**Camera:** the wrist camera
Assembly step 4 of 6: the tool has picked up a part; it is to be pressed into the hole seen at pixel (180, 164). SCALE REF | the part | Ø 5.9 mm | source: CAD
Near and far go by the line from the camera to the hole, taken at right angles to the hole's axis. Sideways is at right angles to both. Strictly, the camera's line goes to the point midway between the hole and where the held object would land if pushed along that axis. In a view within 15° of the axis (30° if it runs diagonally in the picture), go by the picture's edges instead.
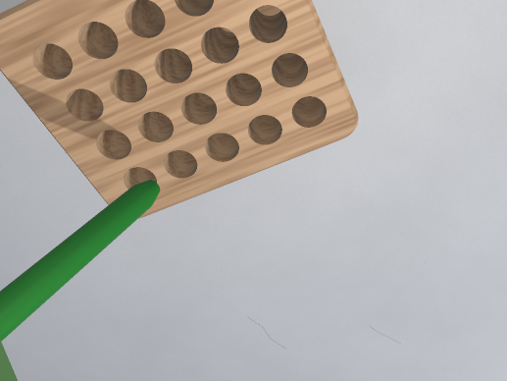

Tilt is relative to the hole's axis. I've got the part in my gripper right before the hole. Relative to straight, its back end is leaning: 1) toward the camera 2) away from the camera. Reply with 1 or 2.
2
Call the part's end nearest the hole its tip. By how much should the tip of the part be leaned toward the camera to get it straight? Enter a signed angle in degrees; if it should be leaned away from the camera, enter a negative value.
-12°
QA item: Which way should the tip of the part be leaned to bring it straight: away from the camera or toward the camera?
The tip should be leaned 12° away from the camera.
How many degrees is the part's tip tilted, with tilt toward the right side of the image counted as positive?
23°
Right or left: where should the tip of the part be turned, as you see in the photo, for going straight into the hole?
left
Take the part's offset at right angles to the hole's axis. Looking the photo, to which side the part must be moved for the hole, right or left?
Right
